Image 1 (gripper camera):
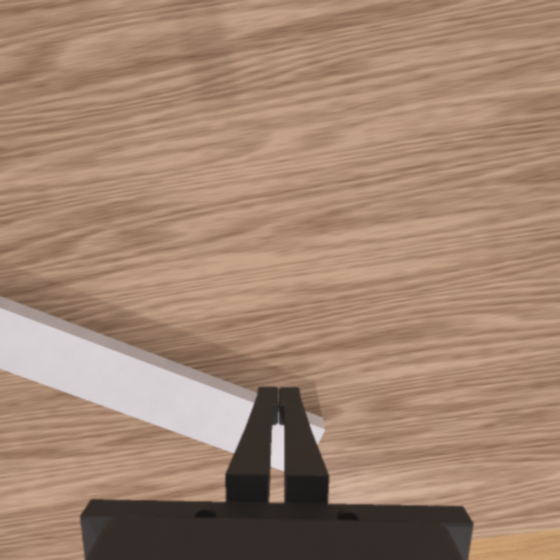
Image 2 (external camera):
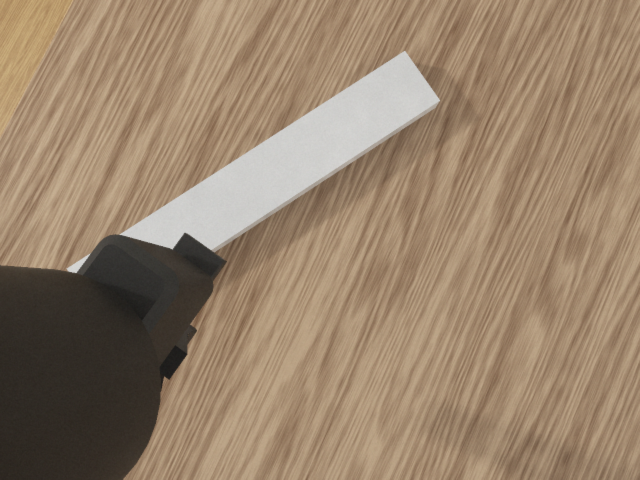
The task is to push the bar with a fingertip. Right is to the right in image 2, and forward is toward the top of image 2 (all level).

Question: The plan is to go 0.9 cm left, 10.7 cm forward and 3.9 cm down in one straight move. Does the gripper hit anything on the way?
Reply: No.
